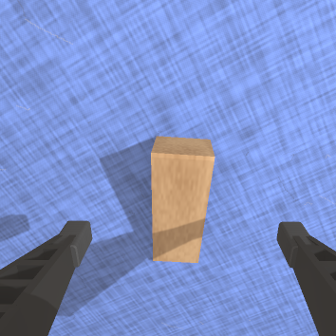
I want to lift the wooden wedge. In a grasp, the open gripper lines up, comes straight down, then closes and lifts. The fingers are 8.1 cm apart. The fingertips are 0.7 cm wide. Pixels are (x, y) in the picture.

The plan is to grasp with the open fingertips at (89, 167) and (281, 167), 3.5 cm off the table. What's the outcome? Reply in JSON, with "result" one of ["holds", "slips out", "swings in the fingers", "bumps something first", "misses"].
{"result": "misses"}
